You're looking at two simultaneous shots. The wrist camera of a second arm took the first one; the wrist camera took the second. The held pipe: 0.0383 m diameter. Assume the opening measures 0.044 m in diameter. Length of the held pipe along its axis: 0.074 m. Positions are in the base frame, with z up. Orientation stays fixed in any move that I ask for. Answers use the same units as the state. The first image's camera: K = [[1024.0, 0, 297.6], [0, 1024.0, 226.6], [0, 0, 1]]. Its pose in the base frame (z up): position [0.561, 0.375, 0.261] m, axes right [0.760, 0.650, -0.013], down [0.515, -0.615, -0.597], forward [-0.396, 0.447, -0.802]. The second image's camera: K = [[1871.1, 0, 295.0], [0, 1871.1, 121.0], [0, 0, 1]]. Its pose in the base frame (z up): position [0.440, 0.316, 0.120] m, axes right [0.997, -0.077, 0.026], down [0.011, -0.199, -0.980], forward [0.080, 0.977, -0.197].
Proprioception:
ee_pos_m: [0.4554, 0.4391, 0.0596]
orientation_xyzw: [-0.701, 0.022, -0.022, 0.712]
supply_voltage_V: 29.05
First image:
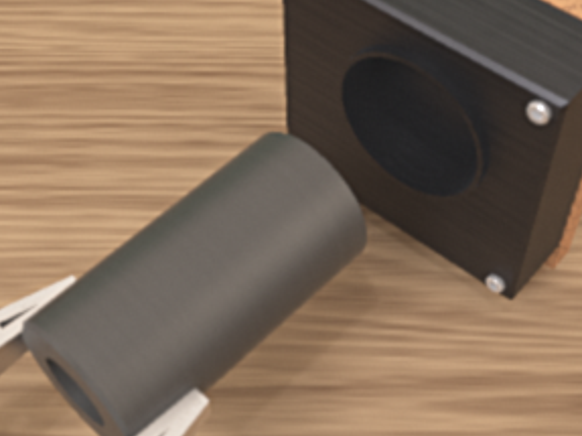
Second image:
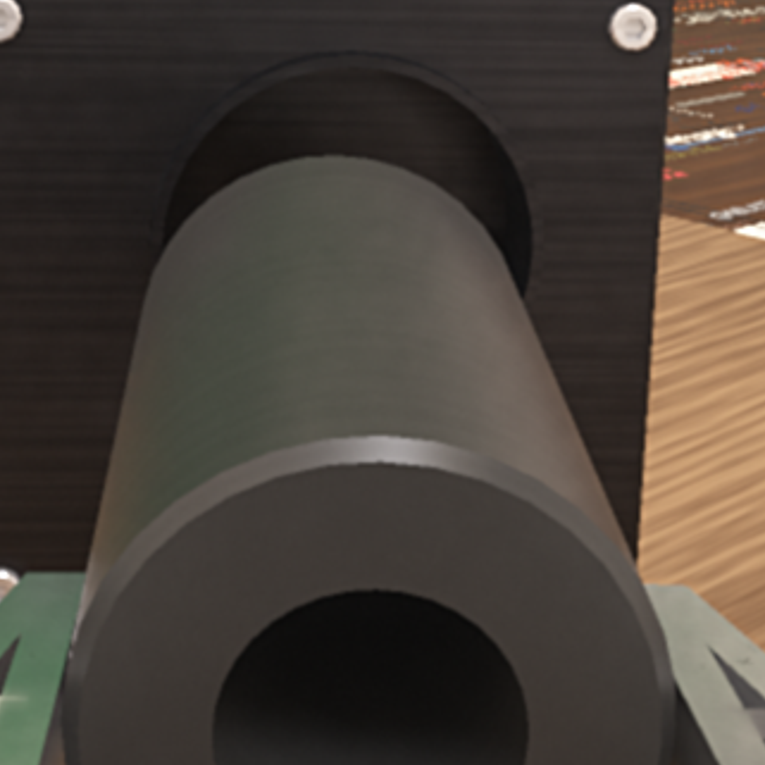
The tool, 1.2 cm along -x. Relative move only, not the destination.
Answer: [-0.0120, 0.0000, 0.0000]
